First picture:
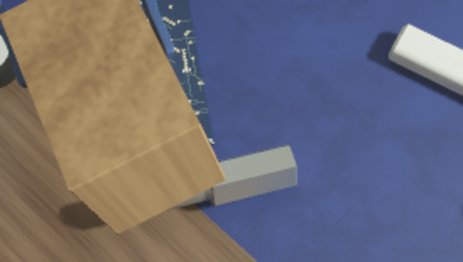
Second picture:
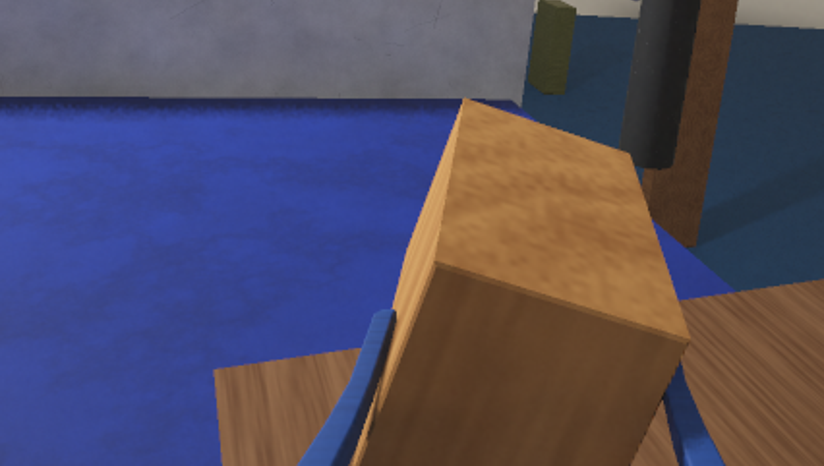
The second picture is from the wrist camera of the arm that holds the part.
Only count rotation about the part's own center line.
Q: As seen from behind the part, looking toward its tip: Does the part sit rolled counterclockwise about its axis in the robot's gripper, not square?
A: no
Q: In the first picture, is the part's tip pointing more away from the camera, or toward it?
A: toward
